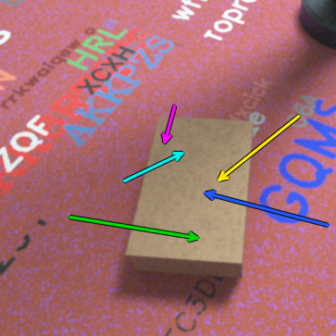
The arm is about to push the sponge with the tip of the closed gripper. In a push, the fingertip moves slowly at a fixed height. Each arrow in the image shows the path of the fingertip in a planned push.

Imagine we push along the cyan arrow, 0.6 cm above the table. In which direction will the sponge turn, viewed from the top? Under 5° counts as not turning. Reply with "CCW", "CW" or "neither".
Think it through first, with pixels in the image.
The push goes from (124, 181) to (181, 153).
In the image, it goes mostly right.
The center of mass is at (198, 192). Projected to the push's height, it's at (199, 197).
The push's line passes above the center of mass.
Pushing right, above the center of mass, turns it clockwise.
Answer: CW
